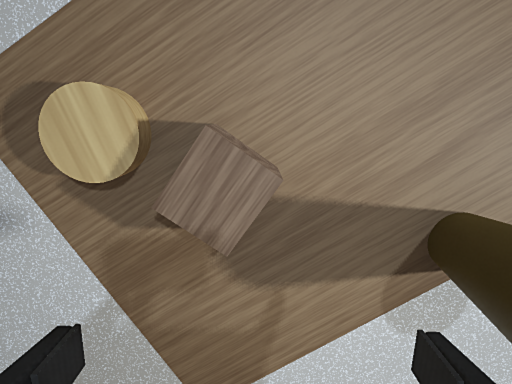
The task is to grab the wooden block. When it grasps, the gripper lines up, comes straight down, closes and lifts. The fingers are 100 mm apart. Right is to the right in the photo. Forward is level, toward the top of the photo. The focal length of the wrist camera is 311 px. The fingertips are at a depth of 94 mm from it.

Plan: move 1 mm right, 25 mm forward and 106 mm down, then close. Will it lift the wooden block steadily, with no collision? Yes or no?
No

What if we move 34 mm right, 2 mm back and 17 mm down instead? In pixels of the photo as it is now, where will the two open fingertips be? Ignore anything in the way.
[206, 314] and [483, 319]
